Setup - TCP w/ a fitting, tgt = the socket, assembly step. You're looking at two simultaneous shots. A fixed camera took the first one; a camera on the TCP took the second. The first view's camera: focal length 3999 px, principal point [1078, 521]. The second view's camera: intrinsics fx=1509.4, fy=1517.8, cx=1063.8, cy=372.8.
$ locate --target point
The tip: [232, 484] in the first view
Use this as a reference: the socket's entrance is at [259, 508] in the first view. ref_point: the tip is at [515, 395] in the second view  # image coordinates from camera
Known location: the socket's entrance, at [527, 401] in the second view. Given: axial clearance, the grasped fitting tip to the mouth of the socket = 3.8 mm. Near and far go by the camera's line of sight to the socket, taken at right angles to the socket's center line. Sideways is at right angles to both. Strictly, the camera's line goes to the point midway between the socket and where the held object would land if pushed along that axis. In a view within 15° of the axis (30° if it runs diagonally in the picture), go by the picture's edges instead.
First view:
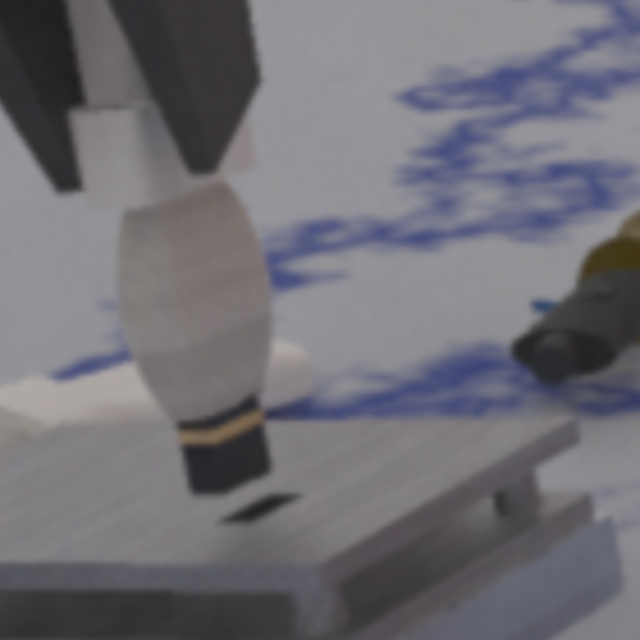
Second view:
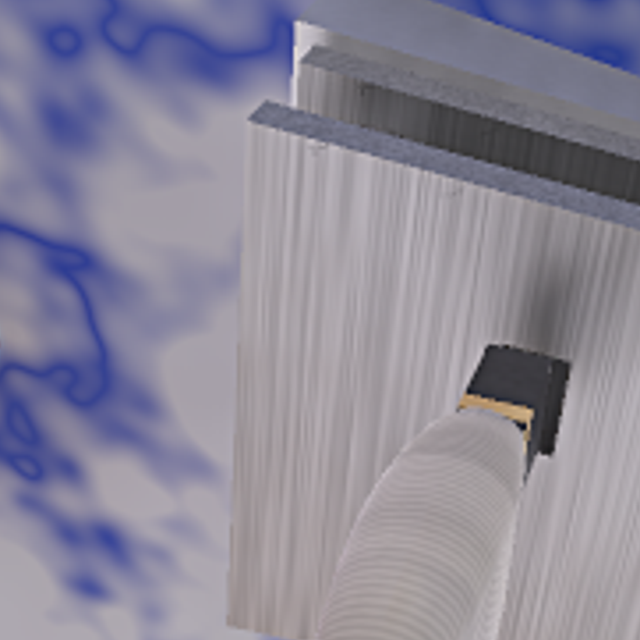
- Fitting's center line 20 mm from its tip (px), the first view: [194, 289]
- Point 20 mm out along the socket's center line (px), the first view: [218, 318]
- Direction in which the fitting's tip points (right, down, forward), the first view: [0.13, 0.96, 0.26]
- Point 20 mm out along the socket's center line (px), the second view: [437, 608]
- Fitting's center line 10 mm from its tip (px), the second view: [470, 498]
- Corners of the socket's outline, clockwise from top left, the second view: [502, 346], [568, 363], [550, 454], [487, 438]
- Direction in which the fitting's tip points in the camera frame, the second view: [-0.01, -0.62, 0.78]
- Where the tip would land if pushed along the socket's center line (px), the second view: [530, 361]
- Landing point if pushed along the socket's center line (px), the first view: [240, 520]

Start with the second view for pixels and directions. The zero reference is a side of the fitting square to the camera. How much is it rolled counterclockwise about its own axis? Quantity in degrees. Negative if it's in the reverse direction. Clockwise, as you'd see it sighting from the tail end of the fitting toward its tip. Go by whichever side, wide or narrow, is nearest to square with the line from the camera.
11

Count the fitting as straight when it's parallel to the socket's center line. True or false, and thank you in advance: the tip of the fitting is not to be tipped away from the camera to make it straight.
False

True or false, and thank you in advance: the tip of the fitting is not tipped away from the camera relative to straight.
True

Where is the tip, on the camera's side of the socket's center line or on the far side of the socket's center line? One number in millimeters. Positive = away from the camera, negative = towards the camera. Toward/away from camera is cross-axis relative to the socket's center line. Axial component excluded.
-3.5

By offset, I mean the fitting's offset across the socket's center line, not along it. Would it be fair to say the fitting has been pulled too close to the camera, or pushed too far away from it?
pulled

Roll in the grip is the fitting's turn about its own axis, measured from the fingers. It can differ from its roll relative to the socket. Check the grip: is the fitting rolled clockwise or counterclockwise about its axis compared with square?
Clockwise

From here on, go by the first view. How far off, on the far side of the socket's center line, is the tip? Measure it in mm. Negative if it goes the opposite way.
-2.9
